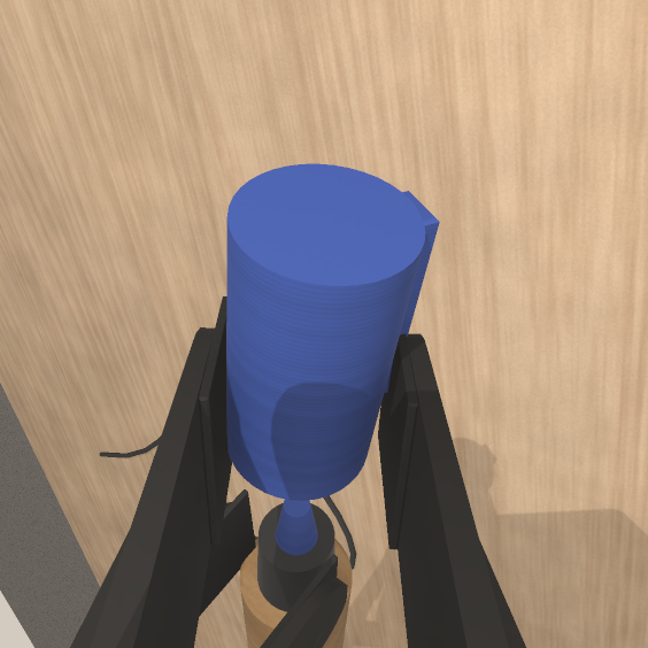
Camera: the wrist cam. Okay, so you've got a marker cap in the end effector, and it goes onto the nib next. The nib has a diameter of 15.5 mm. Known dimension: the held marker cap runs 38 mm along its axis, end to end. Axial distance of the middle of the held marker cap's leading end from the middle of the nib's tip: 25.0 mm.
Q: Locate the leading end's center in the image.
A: (297, 438)

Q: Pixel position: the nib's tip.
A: (296, 504)

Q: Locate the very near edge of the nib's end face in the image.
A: (296, 517)

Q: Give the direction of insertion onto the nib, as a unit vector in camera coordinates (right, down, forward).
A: [-0.02, 0.70, 0.71]

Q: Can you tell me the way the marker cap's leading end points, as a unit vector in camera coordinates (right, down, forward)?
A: [-0.09, 0.70, 0.71]

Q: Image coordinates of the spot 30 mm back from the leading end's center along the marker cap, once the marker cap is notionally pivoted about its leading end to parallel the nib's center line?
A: (299, 277)

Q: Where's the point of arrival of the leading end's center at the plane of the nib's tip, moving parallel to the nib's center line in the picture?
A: (296, 525)

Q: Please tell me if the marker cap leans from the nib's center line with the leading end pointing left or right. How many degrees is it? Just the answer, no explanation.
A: left, 4°

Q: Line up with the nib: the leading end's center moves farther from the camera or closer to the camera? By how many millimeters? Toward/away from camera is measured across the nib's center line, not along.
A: farther, 3.8 mm
